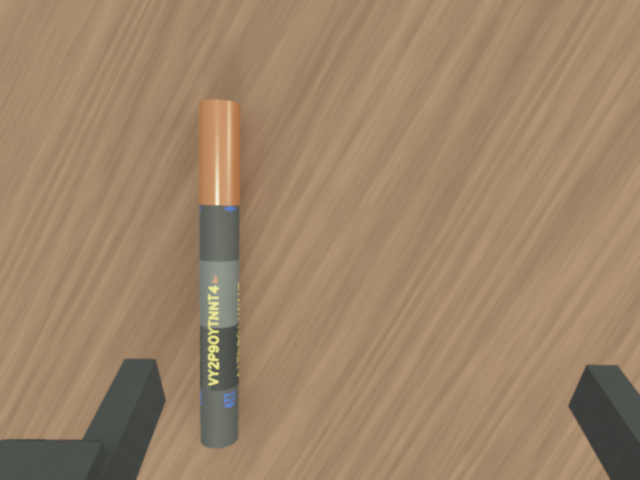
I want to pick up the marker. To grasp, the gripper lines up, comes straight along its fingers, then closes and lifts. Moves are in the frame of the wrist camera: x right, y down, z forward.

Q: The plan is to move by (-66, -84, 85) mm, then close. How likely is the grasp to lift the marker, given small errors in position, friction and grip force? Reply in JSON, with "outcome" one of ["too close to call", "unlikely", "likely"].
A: {"outcome": "likely"}

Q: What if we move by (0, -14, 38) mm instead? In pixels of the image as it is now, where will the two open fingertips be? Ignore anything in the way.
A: (210, 284) and (496, 288)

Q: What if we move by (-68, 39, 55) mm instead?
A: (16, 443) and (269, 446)
